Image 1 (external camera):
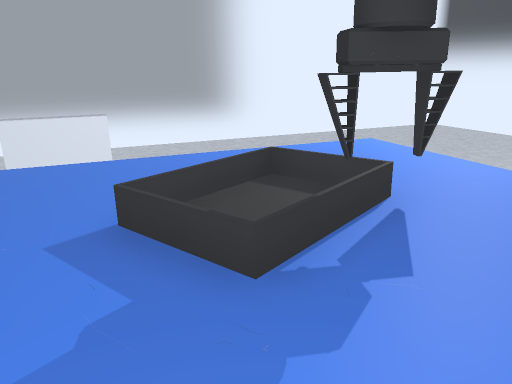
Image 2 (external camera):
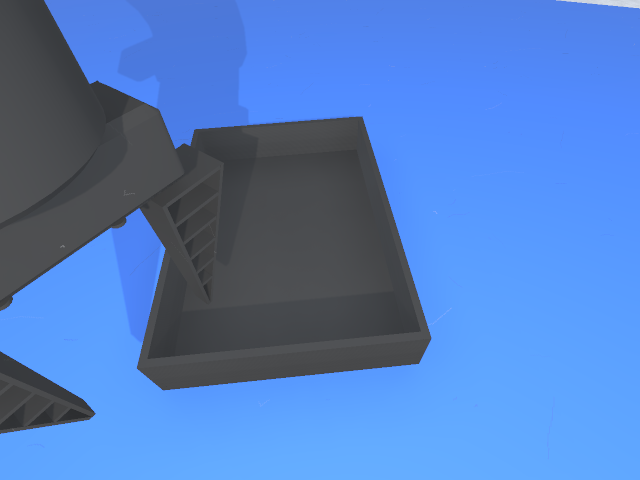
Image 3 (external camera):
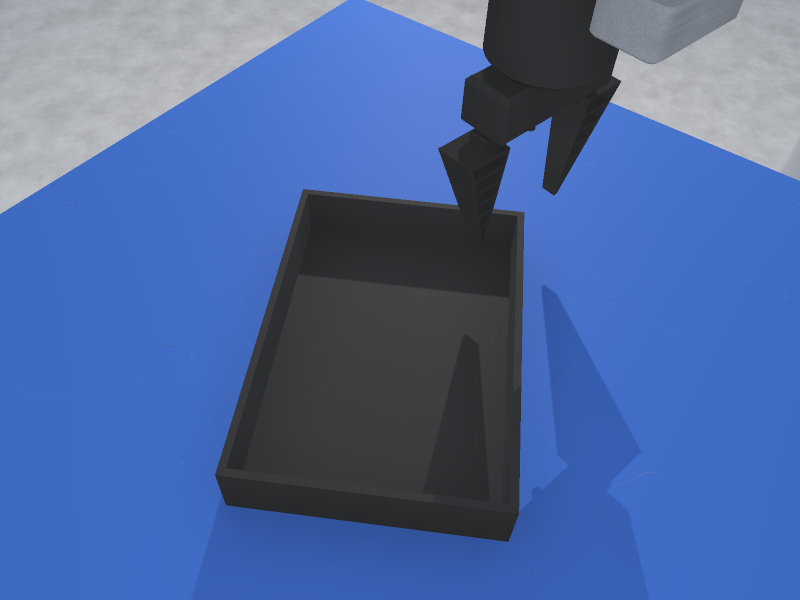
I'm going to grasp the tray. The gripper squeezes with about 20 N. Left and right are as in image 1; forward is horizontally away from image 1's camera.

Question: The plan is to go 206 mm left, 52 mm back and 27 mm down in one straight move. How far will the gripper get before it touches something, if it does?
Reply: About 36 mm
